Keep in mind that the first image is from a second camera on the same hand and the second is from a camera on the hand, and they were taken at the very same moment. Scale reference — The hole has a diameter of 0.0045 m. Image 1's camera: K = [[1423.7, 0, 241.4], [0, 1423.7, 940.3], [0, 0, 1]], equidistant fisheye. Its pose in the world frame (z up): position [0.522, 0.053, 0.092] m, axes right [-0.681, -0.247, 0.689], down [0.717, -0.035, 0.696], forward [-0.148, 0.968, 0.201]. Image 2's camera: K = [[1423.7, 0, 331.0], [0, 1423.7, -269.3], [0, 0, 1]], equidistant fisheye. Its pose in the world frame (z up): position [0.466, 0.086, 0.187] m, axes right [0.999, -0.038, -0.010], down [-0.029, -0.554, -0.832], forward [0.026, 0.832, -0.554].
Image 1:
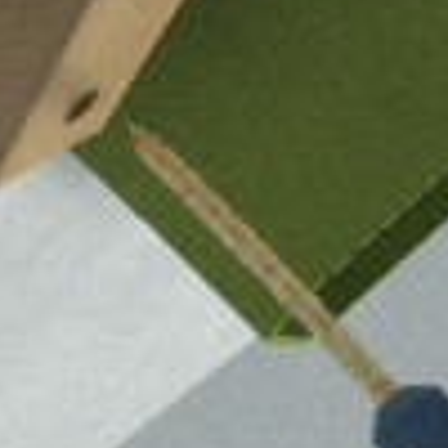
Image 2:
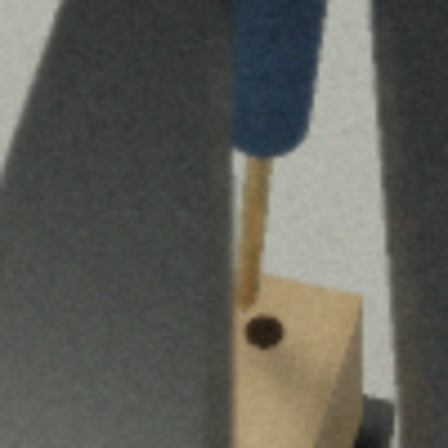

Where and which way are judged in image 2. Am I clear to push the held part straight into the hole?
Not yet. Tilt the held part's rear end 5° to the left and 8° away from the viewer, pivoting on its leading end. Move the held part 0.002 m to the right. Then push it straight in.
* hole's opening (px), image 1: [81, 106]
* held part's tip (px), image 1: [125, 124]
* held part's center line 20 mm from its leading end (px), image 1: [266, 266]
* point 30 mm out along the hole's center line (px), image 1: [307, 325]
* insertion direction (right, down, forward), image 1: [-0.69, -0.70, -0.20]
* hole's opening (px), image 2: [264, 331]
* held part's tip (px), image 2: [244, 310]
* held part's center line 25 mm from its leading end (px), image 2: [255, 198]
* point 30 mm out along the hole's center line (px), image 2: [249, 163]
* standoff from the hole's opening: 0.004 m
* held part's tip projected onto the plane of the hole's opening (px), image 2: [246, 330]
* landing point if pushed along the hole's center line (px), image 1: [96, 97]
